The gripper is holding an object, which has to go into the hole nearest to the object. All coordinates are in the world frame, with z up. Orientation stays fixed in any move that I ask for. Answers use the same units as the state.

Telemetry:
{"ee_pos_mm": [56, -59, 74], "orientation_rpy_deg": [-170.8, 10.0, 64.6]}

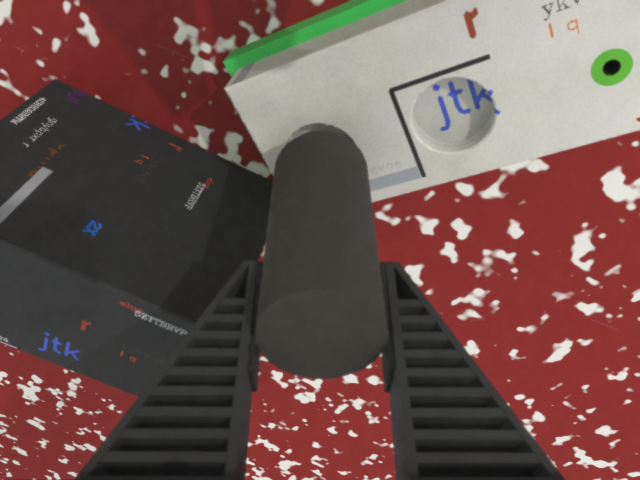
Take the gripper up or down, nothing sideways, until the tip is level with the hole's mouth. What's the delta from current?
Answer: [0, 0, -4]
